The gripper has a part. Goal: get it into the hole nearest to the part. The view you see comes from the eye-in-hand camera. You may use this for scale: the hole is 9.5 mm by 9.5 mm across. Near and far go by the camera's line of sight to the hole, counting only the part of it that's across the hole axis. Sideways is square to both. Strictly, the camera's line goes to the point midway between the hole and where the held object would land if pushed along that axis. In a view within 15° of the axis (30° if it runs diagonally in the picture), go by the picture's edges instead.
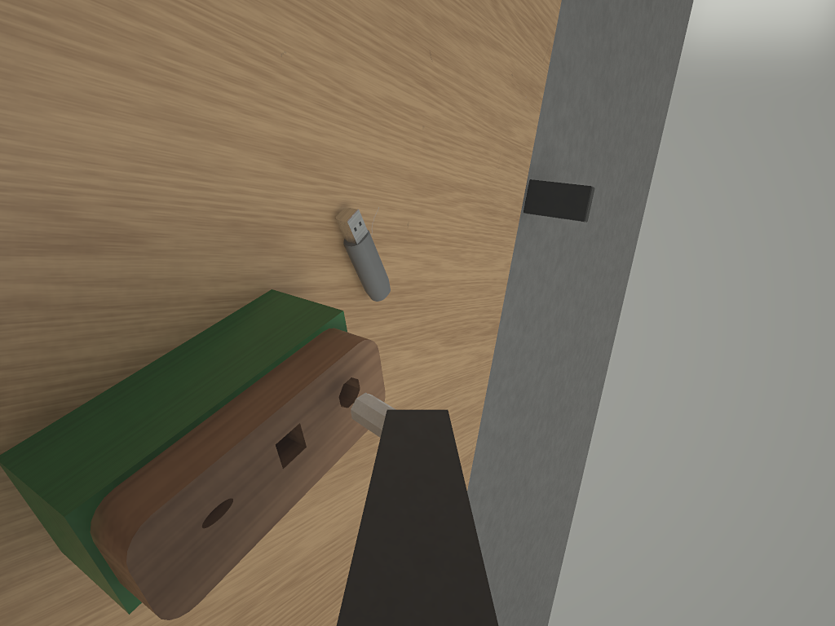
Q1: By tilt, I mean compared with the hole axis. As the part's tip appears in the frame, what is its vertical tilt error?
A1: Tip tilted up
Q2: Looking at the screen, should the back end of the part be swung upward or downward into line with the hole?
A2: upward
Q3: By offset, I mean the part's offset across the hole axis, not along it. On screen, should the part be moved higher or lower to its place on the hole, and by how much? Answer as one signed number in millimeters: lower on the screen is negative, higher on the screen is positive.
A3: +2.4 mm
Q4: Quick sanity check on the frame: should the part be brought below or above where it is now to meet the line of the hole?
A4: Above
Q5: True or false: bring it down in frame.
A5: False
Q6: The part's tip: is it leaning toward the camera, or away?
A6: away
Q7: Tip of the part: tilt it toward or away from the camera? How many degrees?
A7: Toward, 6°
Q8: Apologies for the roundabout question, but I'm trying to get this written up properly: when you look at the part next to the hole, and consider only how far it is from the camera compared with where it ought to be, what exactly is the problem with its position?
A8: It's too close to the camera
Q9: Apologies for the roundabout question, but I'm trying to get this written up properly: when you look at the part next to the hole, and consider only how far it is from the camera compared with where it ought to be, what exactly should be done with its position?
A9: Move it farther from the camera
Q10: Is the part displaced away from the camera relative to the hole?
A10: No
